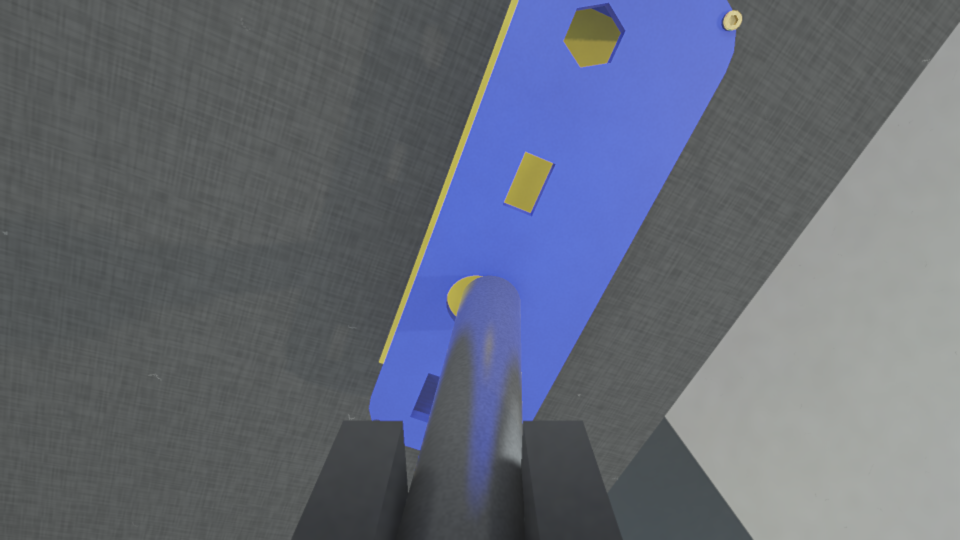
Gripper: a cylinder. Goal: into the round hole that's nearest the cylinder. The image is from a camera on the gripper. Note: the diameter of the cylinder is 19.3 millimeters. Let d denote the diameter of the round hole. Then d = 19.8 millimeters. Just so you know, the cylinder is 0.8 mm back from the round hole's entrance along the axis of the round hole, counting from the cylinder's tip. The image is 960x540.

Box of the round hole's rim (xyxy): [446, 275, 506, 330]

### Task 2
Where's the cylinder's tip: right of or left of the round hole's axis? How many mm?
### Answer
Right, 4.6 mm

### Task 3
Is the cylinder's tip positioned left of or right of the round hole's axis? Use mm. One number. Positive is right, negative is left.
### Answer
4.6
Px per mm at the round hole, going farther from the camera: 2.8

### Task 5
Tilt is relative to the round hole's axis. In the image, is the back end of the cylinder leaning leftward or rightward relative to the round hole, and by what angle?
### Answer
Leftward, 4°

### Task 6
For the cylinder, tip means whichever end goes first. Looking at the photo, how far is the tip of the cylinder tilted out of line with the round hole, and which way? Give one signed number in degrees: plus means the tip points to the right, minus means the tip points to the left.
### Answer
4°
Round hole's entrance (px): (476,303)

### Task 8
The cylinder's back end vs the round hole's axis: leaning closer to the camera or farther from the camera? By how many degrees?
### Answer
Farther, 1°
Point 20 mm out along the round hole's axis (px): (474,334)
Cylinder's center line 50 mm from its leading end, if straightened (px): (491,404)
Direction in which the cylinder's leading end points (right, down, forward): [0.08, -0.38, 0.92]
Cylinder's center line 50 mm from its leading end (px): (477,406)
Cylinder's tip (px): (490,303)
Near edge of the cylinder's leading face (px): (491,275)
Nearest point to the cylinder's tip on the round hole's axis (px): (476,304)
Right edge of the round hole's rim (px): (506,304)
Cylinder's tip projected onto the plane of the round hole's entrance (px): (490,302)
